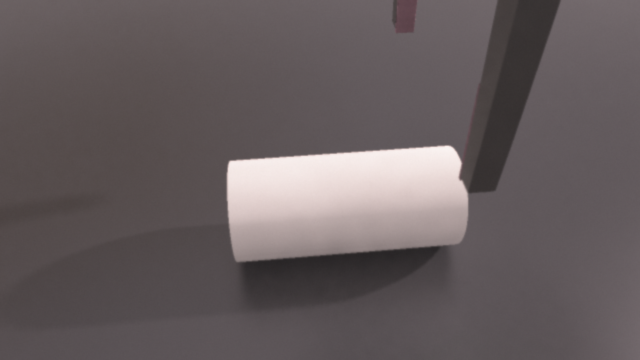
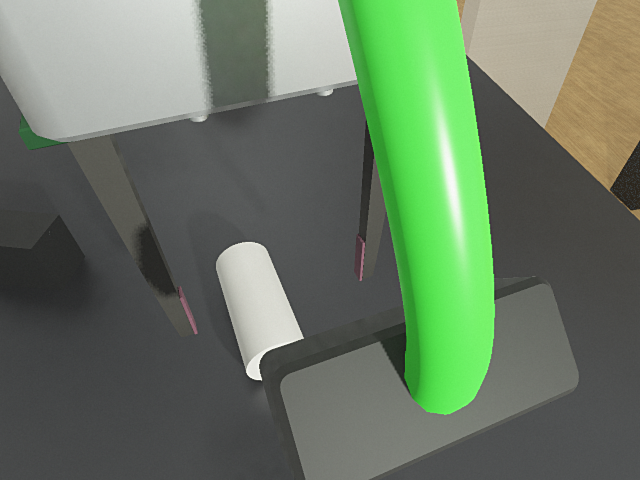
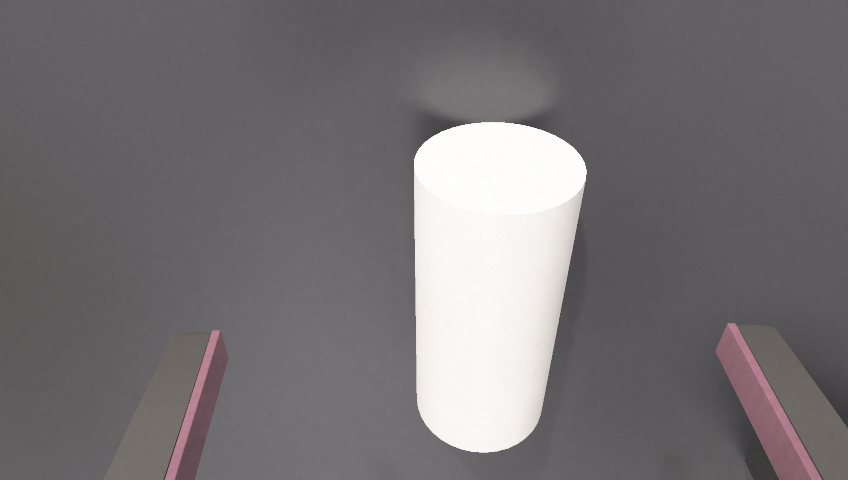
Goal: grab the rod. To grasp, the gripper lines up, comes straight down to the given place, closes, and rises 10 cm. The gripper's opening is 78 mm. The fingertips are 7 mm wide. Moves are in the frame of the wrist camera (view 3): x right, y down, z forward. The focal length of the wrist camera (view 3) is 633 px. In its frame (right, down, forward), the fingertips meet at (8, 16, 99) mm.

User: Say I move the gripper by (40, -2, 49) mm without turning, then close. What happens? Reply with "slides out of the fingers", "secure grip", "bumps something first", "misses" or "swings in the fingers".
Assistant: bumps something first
